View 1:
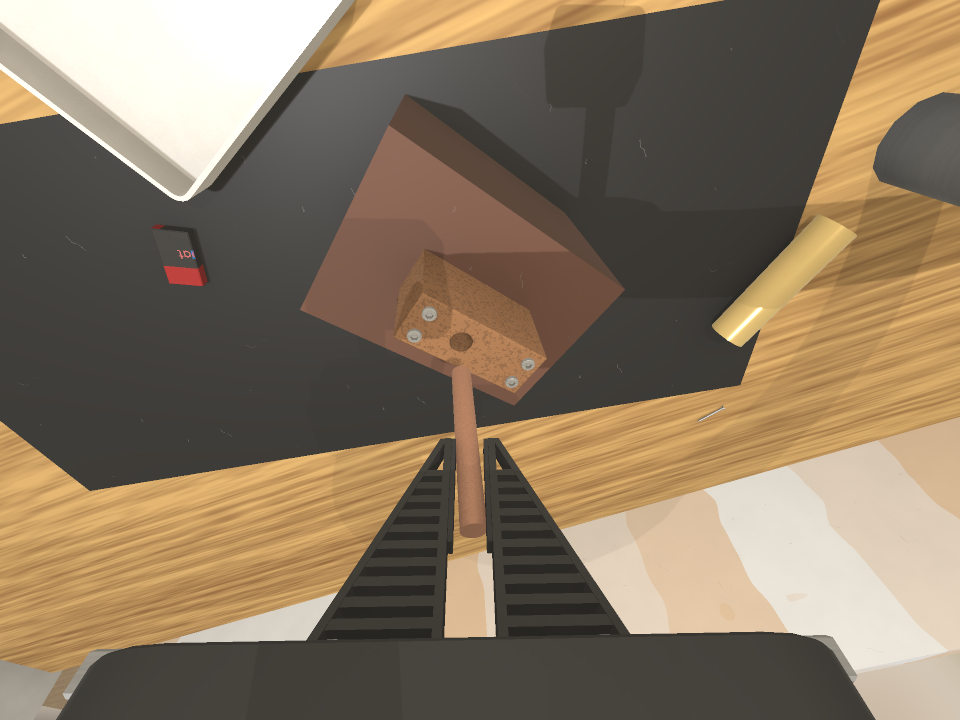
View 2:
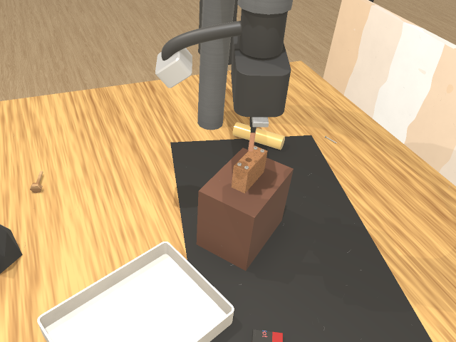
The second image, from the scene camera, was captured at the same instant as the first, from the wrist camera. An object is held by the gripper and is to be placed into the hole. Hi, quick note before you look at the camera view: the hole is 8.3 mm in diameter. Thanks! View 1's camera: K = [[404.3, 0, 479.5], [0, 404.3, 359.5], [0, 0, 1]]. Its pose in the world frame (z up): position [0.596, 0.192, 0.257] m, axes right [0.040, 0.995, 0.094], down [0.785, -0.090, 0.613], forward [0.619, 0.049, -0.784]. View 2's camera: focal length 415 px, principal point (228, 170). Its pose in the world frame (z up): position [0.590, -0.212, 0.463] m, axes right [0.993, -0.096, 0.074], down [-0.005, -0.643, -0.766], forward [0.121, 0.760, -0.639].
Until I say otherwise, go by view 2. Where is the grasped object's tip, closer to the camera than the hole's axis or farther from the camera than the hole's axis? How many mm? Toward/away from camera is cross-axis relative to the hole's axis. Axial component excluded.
closer, 1 mm
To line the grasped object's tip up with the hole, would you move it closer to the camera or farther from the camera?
farther
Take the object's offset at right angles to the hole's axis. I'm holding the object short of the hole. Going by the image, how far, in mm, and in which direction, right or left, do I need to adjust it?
1 mm, left
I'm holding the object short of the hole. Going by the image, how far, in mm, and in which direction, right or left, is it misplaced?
1 mm, right
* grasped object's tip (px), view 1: (461, 373)
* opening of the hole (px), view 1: (461, 342)
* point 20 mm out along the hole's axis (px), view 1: (464, 378)
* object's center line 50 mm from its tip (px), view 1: (472, 515)
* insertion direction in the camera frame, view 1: [-0.09, -0.61, 0.78]
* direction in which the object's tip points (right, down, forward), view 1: [-0.09, -0.62, 0.78]
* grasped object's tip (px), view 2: (250, 150)
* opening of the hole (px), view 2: (248, 159)
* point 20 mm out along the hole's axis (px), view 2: (250, 147)
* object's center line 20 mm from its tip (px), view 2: (252, 136)
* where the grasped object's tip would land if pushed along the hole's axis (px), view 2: (249, 160)
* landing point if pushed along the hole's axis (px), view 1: (458, 343)
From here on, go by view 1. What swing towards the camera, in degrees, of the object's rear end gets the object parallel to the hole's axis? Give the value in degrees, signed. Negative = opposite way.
0.5
